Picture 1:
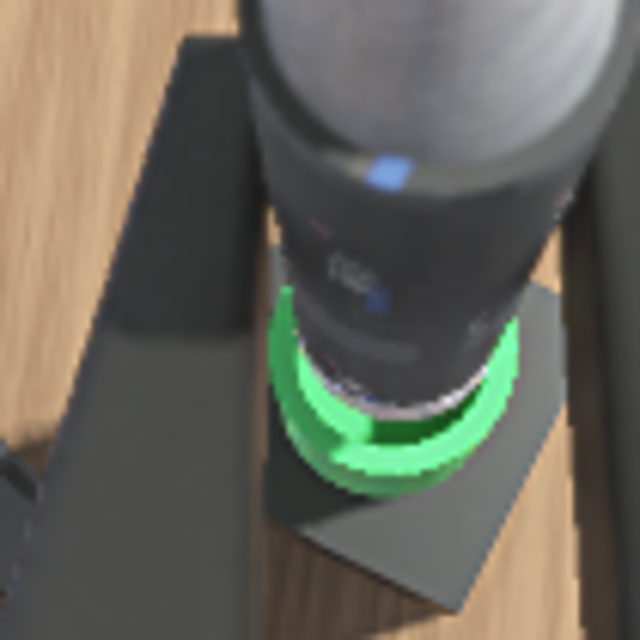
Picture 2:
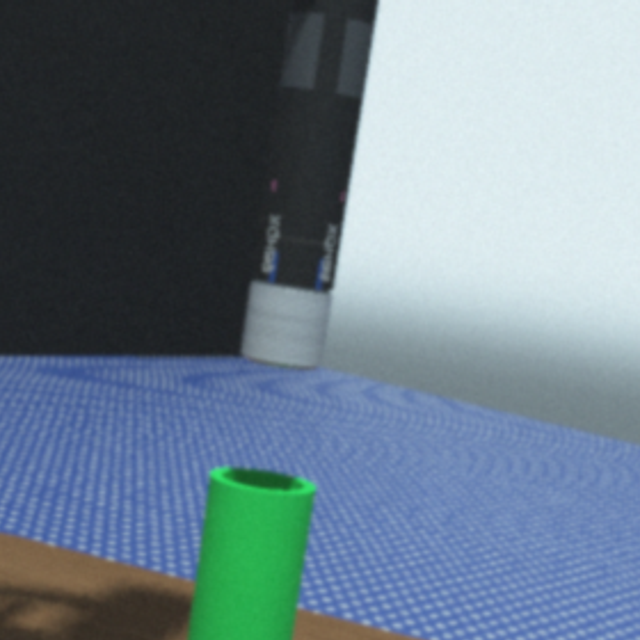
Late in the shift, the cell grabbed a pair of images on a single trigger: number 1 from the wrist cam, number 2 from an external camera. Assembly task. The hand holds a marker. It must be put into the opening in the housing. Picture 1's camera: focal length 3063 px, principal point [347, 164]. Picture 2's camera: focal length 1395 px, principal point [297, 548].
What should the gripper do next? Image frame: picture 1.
It's lined up and straight, so guide it straight in.
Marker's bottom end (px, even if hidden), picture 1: [398, 320]
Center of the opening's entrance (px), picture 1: [392, 349]
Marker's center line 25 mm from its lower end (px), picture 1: [403, 282]
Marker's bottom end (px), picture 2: [280, 363]
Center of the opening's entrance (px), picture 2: [263, 480]
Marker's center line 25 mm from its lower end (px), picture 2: [301, 228]
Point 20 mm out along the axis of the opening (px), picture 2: [278, 377]
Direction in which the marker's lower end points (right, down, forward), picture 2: [-0.15, 0.96, 0.24]
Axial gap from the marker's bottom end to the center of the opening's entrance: 22.7 mm
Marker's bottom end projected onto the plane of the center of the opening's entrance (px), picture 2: [263, 480]
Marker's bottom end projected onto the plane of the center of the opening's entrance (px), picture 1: [393, 347]
